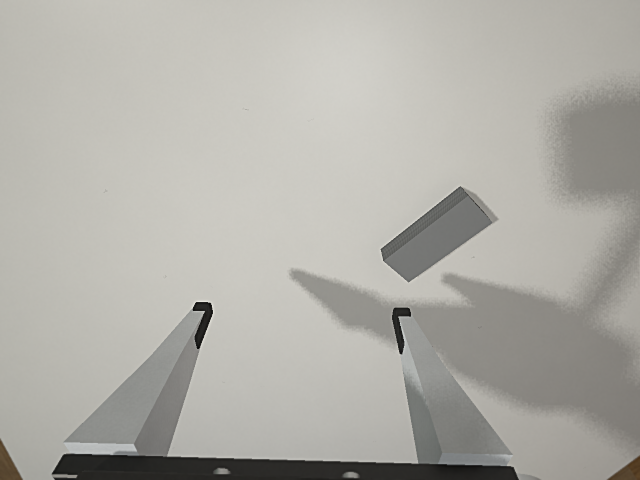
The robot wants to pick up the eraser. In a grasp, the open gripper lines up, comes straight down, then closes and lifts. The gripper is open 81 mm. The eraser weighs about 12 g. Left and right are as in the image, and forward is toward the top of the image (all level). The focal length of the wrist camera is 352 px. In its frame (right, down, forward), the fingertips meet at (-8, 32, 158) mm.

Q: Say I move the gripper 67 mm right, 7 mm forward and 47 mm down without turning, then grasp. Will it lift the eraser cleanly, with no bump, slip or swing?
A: Yes

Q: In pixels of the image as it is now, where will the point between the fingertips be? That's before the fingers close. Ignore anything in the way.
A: (429, 240)
